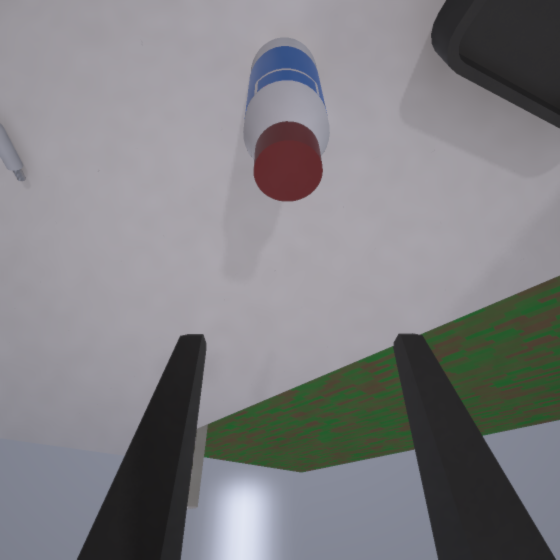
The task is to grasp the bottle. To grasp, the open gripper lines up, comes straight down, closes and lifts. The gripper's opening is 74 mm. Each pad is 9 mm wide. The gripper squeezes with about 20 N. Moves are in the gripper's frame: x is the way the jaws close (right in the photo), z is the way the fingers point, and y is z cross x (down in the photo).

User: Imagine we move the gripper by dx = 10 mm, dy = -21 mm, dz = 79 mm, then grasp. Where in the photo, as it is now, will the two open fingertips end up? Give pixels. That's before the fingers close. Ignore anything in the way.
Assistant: (240, 172) and (391, 173)

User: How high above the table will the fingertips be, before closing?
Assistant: 76 mm

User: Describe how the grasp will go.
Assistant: A finger catches its edge, and pushes it aside.
